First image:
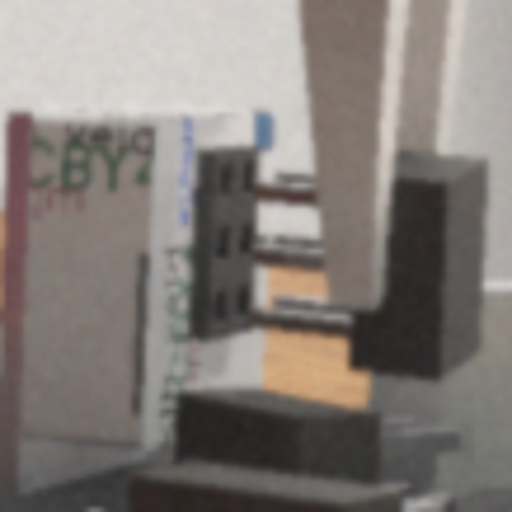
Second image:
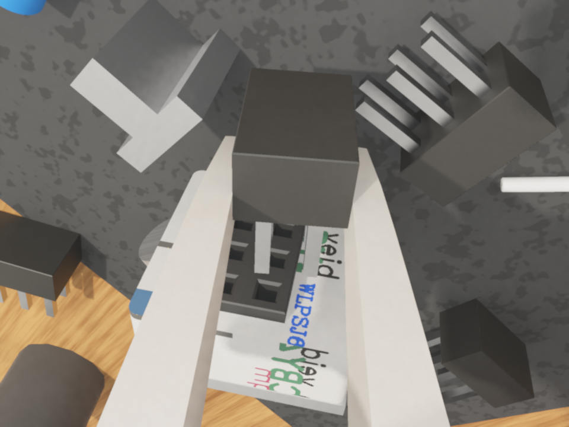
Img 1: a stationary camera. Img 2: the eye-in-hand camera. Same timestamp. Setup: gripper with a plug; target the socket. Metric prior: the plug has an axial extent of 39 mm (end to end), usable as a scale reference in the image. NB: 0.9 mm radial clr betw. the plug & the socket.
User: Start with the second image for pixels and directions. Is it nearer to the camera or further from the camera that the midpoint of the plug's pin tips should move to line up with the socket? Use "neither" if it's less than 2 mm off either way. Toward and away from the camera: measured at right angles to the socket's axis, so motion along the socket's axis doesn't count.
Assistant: neither
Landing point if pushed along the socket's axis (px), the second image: (285, 260)

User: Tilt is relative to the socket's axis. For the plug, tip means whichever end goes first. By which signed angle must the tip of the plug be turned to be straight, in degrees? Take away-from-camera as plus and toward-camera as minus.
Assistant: +2.0°
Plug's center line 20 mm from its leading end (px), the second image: (293, 177)
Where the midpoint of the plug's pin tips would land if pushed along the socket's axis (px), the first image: (218, 244)
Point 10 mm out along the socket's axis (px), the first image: (284, 246)

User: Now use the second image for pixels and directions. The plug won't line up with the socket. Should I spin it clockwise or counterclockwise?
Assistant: Spin it 7.3° clockwise.

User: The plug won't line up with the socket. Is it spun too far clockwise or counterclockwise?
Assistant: It's spun 7.3° too far counterclockwise.
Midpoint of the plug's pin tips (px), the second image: (288, 236)
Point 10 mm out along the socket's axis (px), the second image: (256, 229)
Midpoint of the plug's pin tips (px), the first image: (265, 248)
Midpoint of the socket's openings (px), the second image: (254, 254)
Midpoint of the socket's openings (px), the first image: (235, 242)
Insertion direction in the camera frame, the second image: [-0.07, 0.73, 0.68]
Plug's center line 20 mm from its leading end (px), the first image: (367, 259)

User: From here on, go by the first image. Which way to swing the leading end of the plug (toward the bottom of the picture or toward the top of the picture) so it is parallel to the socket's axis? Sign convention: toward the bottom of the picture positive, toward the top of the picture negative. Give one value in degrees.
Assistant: 1.7

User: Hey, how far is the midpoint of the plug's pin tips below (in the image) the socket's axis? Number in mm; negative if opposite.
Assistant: 0.6

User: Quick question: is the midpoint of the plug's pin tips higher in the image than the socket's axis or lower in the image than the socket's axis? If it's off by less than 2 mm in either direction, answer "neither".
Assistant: neither
